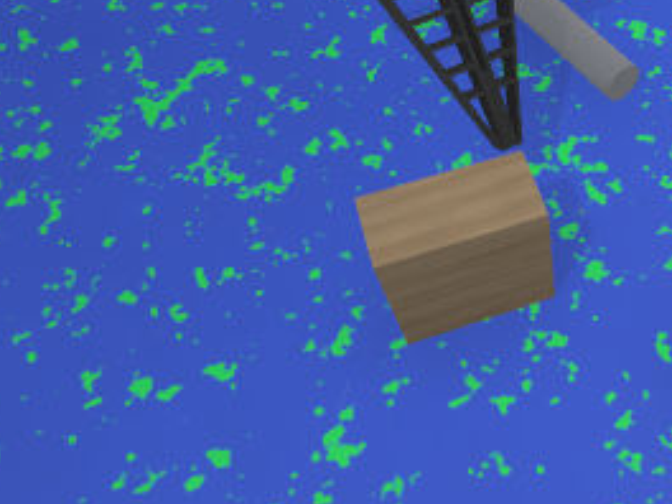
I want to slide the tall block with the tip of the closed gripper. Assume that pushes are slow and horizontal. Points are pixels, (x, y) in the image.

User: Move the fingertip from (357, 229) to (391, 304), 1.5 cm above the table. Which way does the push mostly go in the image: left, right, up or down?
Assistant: down

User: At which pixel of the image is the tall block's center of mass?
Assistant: (462, 251)

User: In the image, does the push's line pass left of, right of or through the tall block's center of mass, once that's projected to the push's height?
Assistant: Left of it

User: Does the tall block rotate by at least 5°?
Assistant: Yes.
